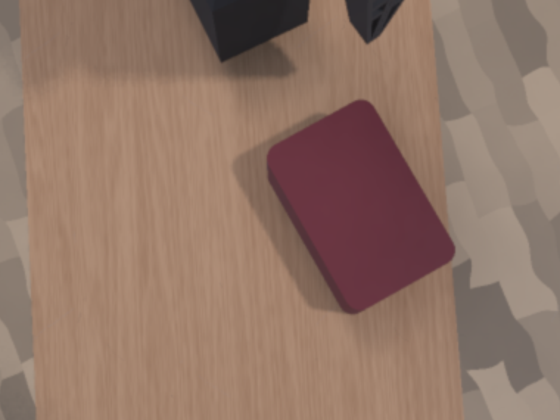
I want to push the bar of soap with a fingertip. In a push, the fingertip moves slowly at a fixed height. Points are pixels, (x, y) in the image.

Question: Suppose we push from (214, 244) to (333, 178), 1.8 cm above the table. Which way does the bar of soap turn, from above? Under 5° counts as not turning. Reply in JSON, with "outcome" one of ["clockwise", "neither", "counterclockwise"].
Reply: {"outcome": "clockwise"}
